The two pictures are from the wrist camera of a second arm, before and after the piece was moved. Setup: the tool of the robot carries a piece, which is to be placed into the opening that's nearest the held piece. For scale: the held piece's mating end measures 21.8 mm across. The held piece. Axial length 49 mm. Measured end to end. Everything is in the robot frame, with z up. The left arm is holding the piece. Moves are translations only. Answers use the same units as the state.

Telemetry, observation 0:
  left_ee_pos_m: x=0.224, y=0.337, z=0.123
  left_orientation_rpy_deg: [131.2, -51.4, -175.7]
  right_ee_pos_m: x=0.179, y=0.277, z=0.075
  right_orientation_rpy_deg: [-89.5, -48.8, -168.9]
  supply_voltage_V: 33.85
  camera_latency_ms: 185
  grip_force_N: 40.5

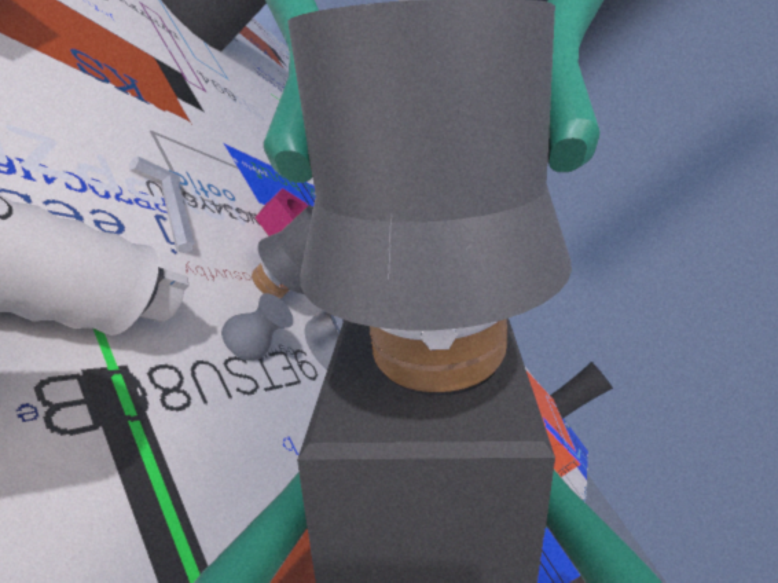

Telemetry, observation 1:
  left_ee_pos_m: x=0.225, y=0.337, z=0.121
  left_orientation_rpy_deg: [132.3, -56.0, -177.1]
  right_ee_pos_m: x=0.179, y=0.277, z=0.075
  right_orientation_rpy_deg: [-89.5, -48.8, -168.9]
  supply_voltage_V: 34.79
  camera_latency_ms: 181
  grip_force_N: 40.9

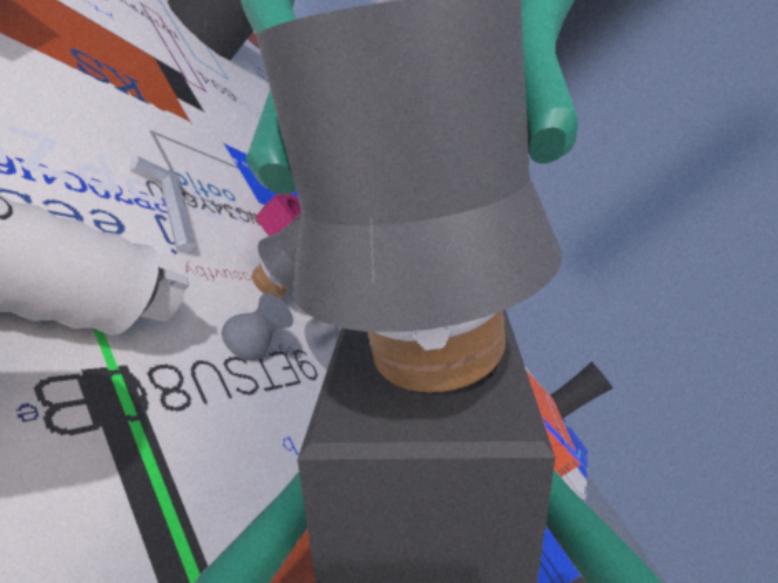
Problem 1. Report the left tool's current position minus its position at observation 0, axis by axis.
x=0.001, y=0.000, z=-0.002
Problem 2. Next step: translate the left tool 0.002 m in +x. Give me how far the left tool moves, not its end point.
x=0.002, y=0.000, z=0.000
